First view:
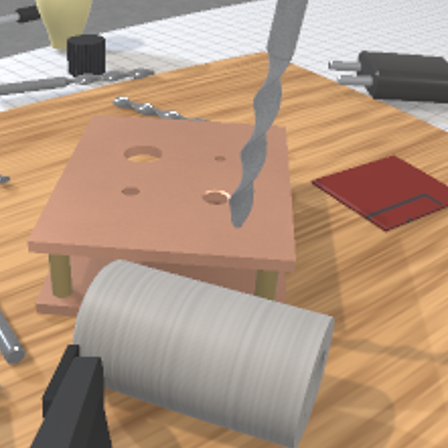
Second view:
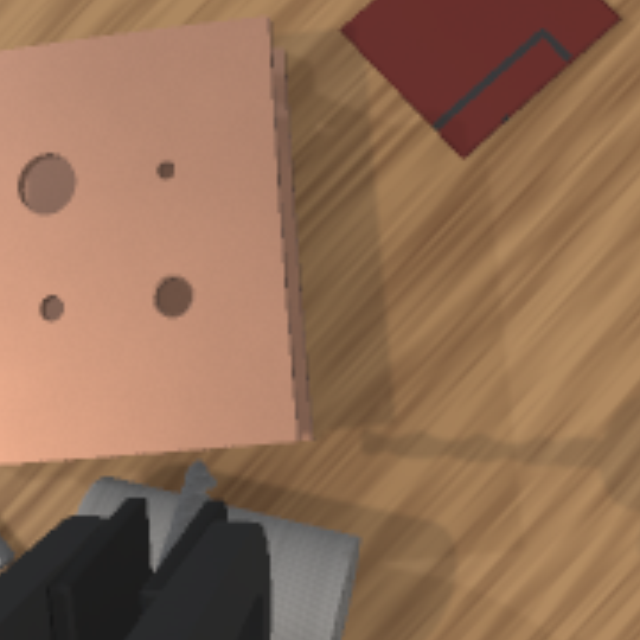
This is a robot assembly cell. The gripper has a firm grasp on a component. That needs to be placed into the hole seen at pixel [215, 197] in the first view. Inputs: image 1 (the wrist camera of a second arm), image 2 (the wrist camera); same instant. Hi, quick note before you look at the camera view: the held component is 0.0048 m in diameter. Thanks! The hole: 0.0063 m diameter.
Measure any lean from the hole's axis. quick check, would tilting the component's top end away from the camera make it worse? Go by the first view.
no

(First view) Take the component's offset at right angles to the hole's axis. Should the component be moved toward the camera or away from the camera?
away from the camera

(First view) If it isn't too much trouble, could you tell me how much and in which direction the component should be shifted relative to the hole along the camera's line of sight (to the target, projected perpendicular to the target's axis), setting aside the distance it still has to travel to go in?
29.5 mm away from the camera

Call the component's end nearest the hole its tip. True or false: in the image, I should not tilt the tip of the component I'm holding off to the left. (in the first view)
True

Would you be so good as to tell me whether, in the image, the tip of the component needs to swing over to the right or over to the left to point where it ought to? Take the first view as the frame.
It needs to swing 8° over to the right.

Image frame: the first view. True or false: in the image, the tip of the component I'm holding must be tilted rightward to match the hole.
True

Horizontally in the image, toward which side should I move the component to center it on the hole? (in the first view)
The left.
